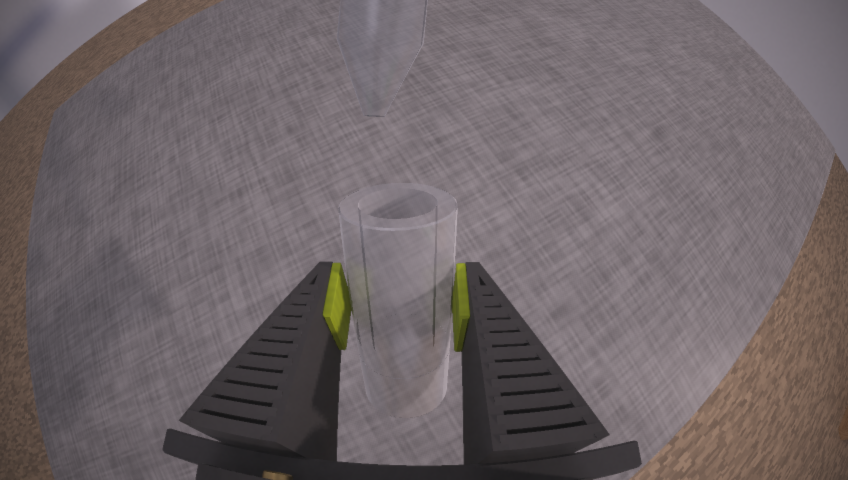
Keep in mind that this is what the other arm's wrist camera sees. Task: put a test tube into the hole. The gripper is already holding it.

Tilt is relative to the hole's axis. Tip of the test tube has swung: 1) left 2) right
1

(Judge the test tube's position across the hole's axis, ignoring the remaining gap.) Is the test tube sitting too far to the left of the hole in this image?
Yes

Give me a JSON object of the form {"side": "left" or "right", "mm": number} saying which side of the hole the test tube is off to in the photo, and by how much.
{"side": "left", "mm": 4}

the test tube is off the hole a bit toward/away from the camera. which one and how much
toward, 4 mm

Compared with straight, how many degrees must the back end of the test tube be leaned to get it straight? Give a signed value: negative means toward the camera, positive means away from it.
-4.9°

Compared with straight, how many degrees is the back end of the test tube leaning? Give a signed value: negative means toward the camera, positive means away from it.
+4.9°
